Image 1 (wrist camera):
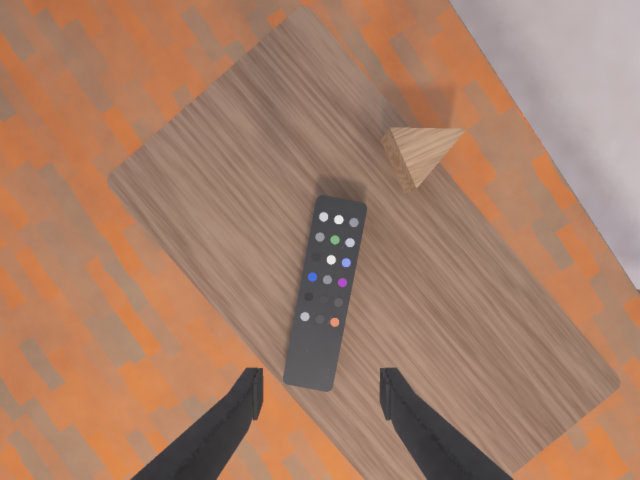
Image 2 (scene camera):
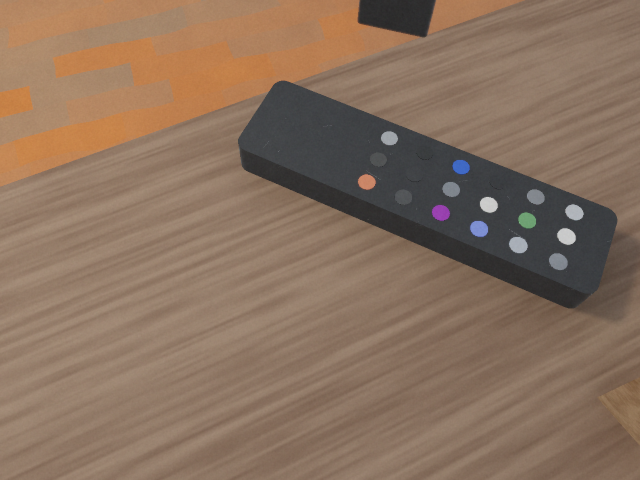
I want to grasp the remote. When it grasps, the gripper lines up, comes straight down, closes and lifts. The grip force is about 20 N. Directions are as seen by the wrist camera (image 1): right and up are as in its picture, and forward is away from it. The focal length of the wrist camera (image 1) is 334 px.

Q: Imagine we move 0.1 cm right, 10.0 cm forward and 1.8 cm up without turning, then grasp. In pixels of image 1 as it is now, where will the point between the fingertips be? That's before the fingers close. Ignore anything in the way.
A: (322, 305)

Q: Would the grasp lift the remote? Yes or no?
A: No

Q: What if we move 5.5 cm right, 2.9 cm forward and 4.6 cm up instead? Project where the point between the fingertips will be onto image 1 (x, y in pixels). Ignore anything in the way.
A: (420, 279)

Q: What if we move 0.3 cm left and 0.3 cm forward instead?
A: (314, 382)

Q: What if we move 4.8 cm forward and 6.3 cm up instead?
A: (321, 249)
